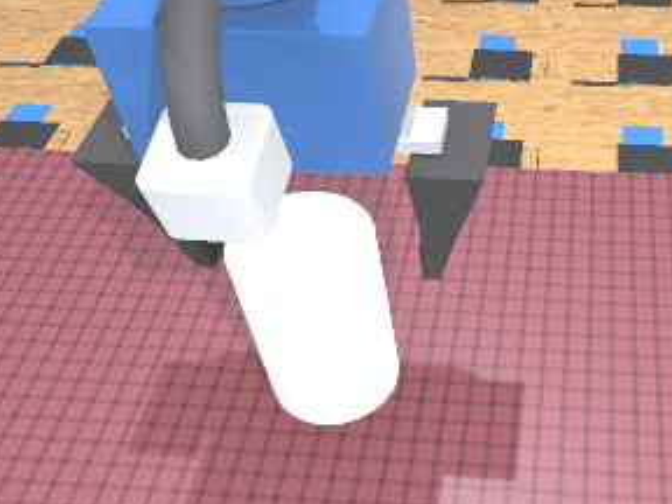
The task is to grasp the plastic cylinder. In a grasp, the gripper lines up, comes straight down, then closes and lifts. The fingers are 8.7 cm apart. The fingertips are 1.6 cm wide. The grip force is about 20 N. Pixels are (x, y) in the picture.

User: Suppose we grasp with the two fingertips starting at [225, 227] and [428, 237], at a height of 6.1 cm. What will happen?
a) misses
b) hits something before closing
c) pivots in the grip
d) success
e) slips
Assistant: e
